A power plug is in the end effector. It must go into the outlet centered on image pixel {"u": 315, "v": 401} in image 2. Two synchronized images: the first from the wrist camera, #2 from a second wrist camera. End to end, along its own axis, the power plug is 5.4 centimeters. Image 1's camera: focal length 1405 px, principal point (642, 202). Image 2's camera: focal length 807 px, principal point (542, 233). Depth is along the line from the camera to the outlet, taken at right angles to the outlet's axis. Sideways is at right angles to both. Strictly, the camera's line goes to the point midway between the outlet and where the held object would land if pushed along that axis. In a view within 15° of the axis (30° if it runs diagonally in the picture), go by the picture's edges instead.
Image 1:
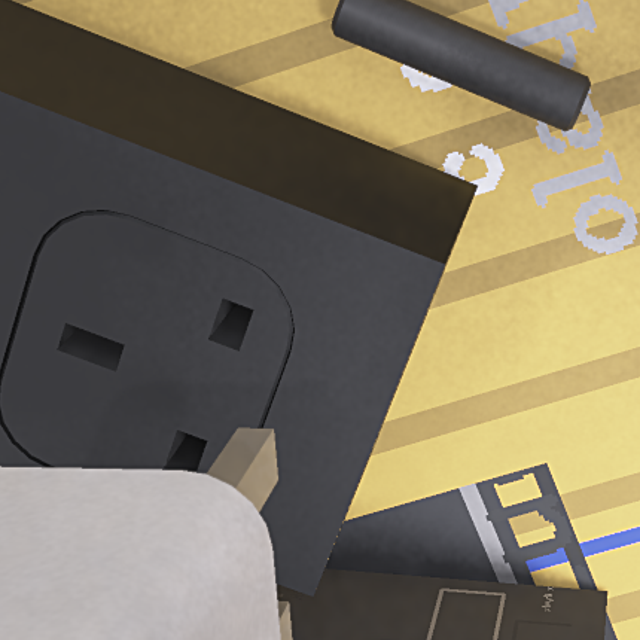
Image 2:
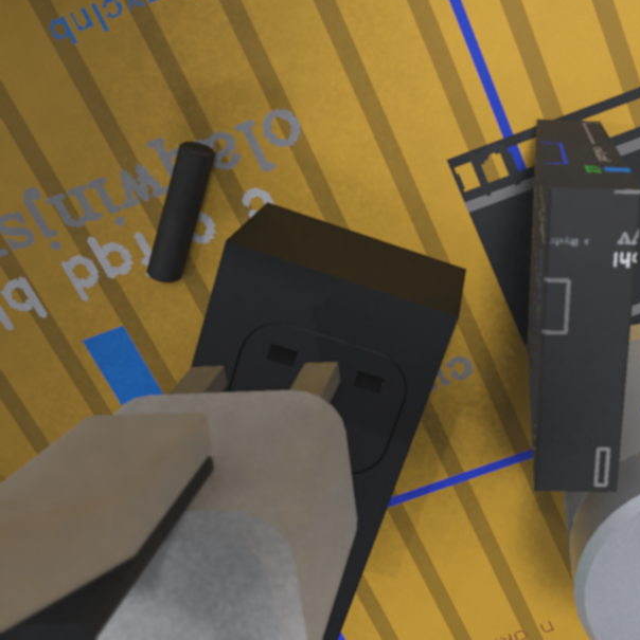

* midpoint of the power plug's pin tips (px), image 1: (185, 537)
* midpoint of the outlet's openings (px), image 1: (142, 366)
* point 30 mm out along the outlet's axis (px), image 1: (53, 476)
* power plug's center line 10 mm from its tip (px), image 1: (152, 586)
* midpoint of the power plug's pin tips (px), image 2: (273, 415)
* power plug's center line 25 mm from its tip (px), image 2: (228, 494)
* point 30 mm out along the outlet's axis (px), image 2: (282, 471)
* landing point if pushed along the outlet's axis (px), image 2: (317, 333)
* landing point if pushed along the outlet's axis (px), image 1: (275, 386)
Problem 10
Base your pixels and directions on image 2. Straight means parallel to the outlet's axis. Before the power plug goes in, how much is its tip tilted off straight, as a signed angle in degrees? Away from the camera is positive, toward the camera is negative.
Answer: -2°
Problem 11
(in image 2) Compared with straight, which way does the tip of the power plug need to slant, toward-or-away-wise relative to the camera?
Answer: Away from the camera
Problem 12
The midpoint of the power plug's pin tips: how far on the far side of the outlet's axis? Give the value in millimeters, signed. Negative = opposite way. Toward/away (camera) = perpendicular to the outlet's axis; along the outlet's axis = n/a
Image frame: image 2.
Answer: -17.3
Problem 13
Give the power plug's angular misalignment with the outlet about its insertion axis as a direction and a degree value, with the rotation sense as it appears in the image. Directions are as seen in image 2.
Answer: anticlockwise 23 deg
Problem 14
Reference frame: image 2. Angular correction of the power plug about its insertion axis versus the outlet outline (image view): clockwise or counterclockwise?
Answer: clockwise
